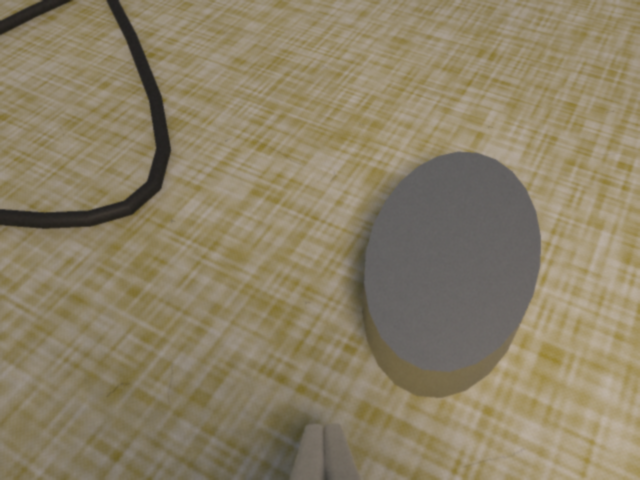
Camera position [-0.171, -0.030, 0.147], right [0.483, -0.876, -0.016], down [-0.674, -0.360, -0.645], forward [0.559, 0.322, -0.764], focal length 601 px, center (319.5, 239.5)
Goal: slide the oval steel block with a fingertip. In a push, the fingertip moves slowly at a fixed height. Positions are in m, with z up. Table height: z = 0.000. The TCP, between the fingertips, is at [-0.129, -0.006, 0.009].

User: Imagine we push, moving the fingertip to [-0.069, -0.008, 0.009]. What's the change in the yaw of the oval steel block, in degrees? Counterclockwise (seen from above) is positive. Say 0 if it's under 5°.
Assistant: 0

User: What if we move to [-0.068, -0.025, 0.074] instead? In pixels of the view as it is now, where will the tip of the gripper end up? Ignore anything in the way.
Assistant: [564, 112]

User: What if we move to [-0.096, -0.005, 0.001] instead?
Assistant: [379, 369]

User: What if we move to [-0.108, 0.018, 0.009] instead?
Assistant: [282, 352]
